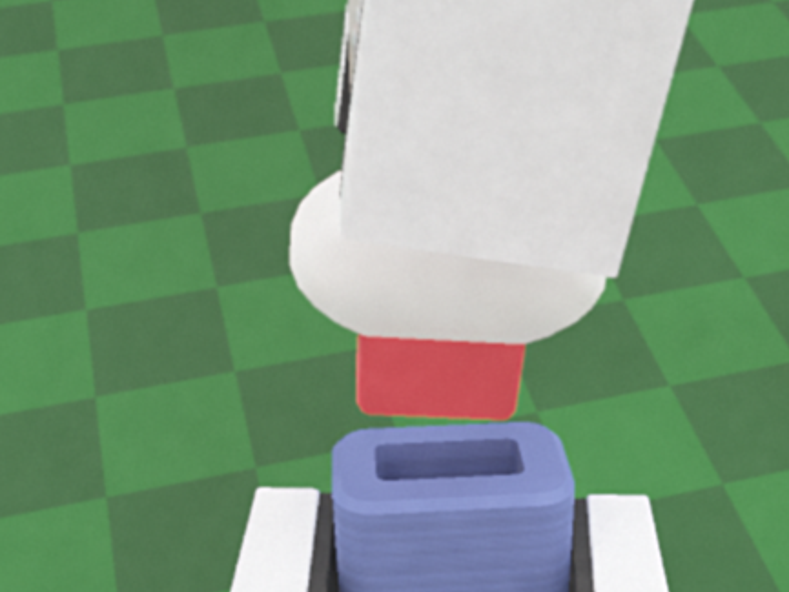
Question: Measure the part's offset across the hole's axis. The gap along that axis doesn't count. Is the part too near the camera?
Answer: Yes
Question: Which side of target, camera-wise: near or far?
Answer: Near.
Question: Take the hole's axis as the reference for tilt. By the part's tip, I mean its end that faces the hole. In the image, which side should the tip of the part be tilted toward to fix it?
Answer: Right
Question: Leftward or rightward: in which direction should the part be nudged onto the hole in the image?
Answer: Rightward
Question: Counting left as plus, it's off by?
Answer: 1 mm
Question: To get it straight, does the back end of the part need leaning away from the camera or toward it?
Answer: Away from the camera
